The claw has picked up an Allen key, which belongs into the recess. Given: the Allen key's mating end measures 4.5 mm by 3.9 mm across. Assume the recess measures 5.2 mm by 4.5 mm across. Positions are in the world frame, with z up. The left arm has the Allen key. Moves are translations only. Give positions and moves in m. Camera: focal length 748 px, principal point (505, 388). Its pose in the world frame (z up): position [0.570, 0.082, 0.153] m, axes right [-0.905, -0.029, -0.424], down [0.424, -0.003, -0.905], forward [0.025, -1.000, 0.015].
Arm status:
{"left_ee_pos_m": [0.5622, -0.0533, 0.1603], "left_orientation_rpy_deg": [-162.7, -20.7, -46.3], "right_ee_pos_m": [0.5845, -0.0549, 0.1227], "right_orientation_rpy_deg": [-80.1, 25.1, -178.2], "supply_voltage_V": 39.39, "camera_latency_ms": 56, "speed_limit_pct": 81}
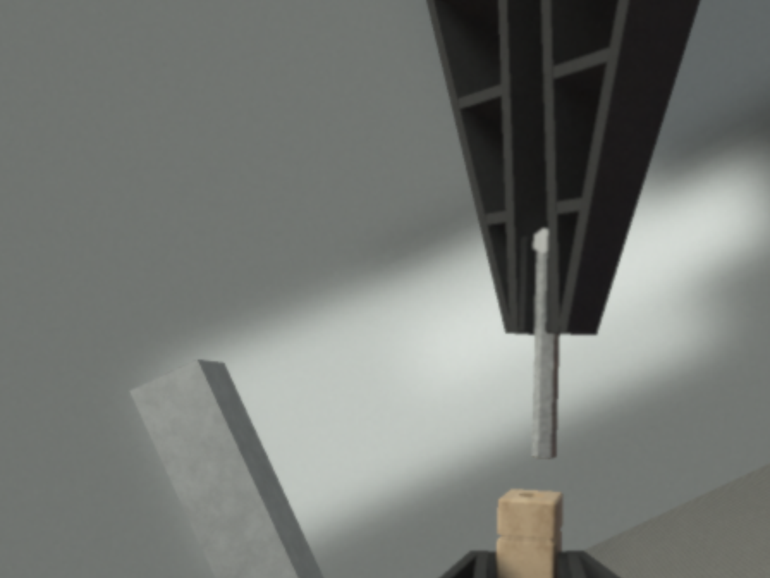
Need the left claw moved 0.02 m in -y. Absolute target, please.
[0.5622, -0.0733, 0.1603]
